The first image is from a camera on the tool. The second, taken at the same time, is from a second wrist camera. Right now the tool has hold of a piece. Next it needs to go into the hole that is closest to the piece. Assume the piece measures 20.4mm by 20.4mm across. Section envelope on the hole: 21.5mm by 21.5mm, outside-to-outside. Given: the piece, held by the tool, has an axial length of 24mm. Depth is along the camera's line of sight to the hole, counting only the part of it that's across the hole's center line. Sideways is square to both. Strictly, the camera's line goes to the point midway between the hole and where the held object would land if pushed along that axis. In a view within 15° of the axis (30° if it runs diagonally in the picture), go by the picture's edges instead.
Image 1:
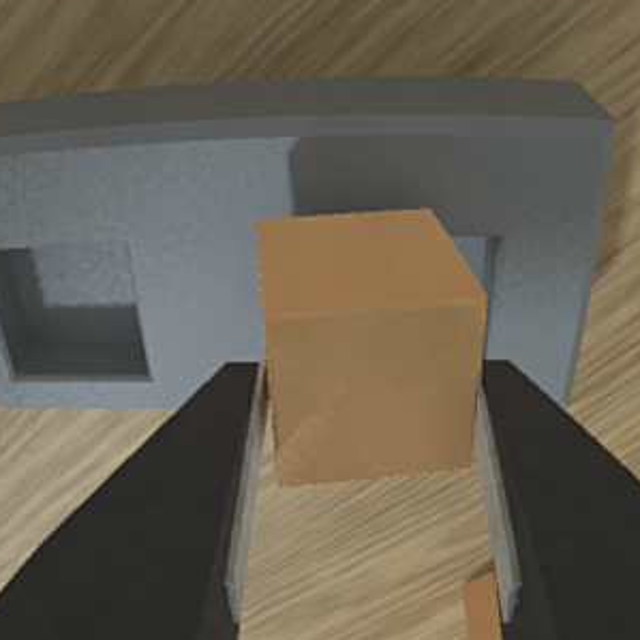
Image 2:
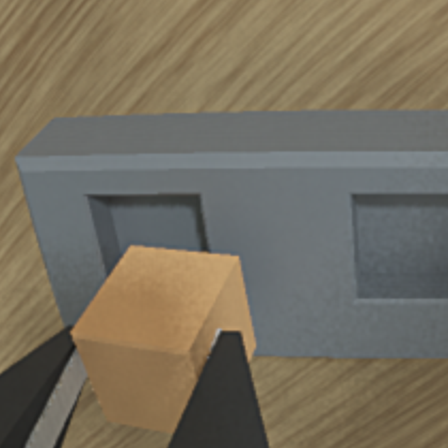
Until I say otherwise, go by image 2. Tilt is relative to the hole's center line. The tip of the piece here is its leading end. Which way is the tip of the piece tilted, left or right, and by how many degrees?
Right, 4.7 degrees
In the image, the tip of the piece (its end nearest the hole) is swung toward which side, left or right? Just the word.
right
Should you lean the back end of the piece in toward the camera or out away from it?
toward
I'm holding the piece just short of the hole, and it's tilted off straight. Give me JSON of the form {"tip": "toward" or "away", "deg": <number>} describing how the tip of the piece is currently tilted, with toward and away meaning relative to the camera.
{"tip": "toward", "deg": 7.4}
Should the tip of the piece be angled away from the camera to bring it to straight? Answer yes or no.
yes
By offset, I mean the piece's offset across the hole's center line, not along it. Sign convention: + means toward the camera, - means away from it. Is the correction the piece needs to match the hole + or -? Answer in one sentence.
The correction is +.
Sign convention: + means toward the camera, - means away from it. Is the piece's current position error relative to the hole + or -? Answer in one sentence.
The error is -.
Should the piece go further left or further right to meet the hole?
left
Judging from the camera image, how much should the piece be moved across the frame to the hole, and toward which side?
10.8 mm toward the left
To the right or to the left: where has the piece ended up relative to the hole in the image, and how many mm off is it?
To the right, 10.8 mm
